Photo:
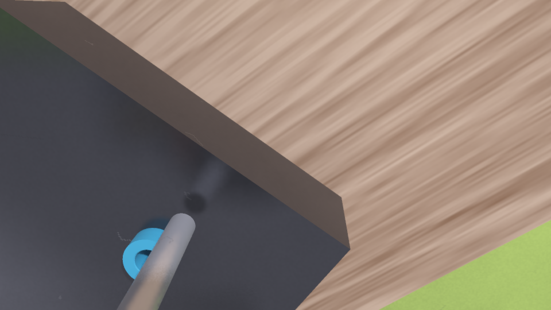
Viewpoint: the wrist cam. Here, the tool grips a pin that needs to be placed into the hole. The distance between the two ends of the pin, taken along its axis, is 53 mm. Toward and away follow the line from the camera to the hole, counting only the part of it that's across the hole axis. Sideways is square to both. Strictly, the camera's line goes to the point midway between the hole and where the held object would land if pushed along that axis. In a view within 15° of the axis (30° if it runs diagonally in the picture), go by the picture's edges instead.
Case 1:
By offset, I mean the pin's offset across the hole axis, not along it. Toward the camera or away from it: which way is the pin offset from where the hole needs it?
Toward
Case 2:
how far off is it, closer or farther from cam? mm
closer, 12.7 mm
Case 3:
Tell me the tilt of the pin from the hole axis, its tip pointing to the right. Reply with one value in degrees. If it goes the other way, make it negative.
-1.4
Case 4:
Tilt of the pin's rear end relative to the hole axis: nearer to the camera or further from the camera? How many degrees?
Nearer, 0.1 deg
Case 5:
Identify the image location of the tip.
(182, 225)
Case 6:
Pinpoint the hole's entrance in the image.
(148, 262)
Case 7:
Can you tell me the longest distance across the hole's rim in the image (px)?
28 px
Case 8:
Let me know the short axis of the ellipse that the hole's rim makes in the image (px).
23 px
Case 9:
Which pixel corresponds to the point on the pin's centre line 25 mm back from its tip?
(142, 300)
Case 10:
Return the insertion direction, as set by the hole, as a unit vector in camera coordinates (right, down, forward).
[0.07, -0.31, 0.95]
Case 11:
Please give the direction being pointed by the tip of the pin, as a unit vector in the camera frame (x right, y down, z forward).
[0.05, -0.33, 0.94]
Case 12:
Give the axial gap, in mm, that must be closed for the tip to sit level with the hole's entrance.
0.2 mm
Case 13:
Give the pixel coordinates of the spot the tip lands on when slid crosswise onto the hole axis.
(147, 263)
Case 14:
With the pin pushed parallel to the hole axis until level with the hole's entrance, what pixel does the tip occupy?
(182, 224)
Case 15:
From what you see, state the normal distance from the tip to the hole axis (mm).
12.9 mm
